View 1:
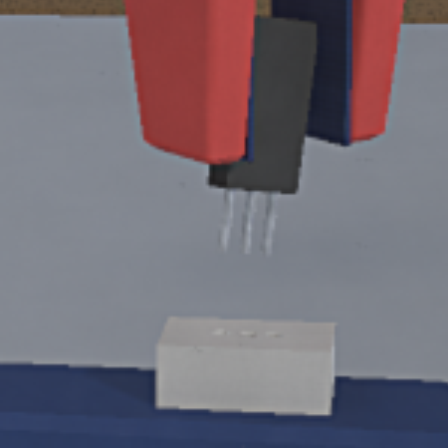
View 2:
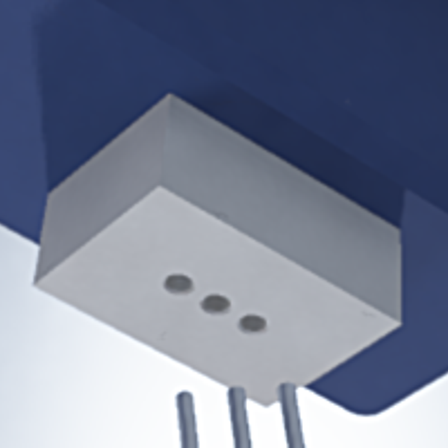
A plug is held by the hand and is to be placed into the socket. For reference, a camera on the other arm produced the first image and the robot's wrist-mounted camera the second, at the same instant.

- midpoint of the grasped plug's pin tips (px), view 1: (243, 253)
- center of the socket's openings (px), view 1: (247, 333)
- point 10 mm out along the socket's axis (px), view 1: (249, 261)
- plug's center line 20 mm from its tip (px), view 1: (262, 107)
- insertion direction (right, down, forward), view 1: [0.04, 0.97, 0.24]
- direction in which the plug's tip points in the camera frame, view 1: [-0.10, 0.99, 0.12]
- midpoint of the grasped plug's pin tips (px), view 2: (235, 392)
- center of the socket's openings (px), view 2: (216, 305)
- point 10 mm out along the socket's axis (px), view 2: (207, 422)
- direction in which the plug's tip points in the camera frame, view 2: [-0.09, -0.60, 0.79]
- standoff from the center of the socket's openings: 10 mm
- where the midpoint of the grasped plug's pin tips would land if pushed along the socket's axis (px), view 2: (243, 272)
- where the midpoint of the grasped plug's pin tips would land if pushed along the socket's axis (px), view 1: (242, 325)
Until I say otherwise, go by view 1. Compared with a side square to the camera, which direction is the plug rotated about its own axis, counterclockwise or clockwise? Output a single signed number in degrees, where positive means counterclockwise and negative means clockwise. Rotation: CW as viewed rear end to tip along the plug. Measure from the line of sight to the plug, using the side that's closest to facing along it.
35.0
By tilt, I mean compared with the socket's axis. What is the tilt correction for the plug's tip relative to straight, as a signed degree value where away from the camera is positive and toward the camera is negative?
+8.6°
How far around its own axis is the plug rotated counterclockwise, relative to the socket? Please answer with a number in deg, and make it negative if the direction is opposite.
37.9
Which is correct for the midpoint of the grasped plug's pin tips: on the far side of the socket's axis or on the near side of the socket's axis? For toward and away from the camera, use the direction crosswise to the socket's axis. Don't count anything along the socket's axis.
far side
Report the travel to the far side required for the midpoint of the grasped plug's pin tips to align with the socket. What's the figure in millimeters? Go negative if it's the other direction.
-4
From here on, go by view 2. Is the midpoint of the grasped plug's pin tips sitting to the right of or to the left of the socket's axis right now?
right
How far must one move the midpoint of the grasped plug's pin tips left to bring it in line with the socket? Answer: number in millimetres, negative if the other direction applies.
2
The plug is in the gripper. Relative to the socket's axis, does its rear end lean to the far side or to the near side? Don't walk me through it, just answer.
near side
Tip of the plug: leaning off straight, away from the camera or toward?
Away
